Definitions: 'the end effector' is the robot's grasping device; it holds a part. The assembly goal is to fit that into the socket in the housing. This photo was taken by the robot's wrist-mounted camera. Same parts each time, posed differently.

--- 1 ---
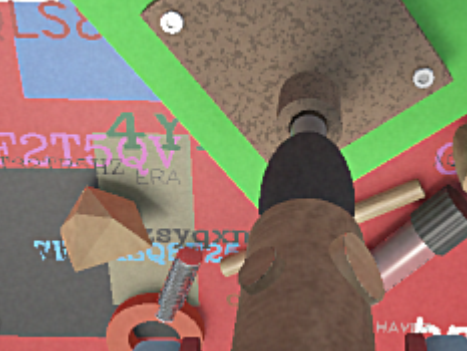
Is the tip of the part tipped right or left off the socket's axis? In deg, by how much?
0°

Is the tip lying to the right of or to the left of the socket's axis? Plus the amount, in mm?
0 mm

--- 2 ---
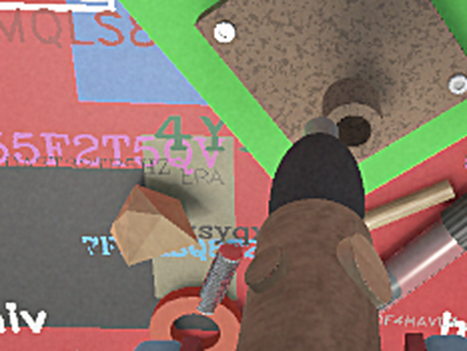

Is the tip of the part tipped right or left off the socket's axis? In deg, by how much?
right, 1°

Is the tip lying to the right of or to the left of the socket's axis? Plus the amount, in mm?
left, 7 mm

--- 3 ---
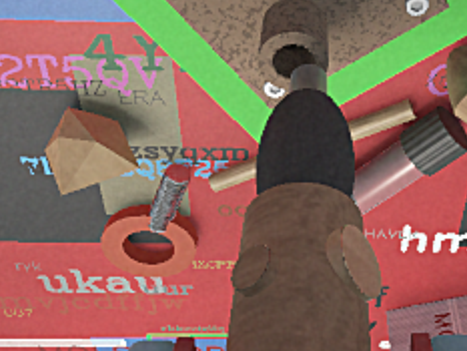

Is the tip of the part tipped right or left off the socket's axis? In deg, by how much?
right, 1°

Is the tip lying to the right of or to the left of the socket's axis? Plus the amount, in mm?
right, 3 mm
